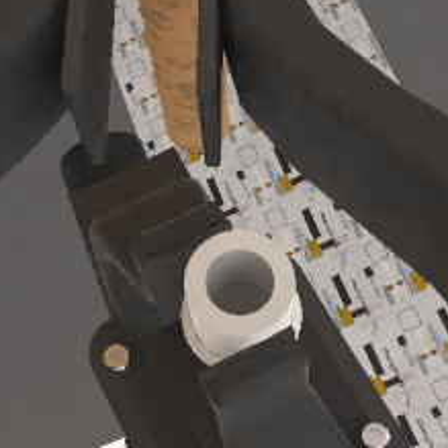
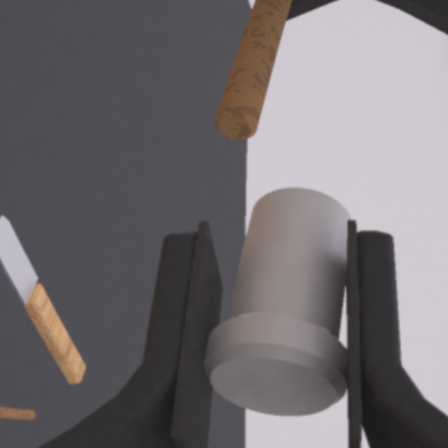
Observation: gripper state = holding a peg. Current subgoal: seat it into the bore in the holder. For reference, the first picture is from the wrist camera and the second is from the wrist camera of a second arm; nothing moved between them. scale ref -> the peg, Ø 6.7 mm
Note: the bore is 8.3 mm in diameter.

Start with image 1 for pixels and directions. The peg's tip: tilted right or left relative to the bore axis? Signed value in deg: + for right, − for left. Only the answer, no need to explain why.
1

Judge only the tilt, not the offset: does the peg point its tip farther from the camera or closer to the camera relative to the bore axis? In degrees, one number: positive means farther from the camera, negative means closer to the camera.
-1

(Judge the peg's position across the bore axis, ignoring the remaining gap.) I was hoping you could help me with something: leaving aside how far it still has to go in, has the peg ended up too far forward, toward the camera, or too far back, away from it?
back

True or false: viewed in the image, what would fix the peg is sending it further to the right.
True

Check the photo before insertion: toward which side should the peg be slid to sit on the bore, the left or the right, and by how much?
The right, 3.0 mm
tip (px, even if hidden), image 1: (197, 126)
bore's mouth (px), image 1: (239, 282)
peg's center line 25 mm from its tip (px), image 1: (182, 22)
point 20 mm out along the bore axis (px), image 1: (237, 239)
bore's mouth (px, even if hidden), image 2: (301, 222)
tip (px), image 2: (234, 128)
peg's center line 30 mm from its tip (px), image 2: (267, 21)
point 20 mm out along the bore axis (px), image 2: (320, 121)
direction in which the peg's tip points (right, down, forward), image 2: [-0.09, 0.83, -0.55]
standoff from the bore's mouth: 19.8 mm
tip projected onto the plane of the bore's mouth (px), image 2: (205, 226)
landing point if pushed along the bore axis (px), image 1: (205, 183)

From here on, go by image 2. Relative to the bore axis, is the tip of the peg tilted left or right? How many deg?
right, 1°
